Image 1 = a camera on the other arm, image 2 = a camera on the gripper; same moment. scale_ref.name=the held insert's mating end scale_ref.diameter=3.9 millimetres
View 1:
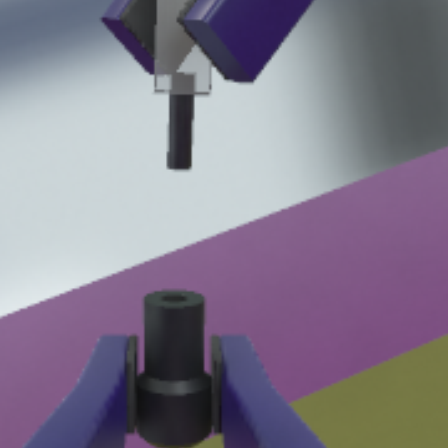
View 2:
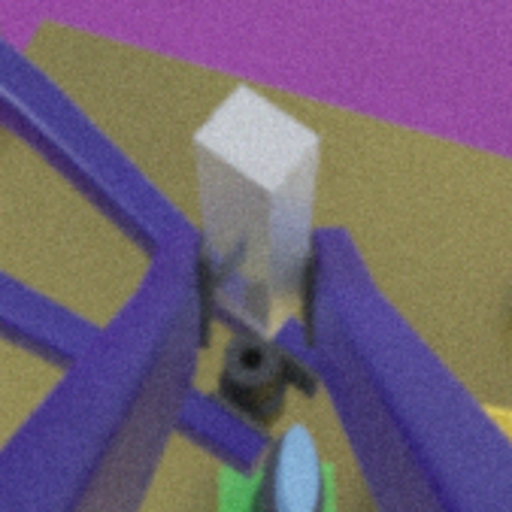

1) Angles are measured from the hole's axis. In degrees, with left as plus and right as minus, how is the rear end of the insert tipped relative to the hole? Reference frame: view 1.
-3°

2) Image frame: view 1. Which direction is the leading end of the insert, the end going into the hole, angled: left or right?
left

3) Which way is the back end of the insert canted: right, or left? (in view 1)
It's canted right.

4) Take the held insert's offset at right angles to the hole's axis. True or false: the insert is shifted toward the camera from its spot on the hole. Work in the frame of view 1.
False

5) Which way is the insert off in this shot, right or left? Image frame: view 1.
It's off to the right.
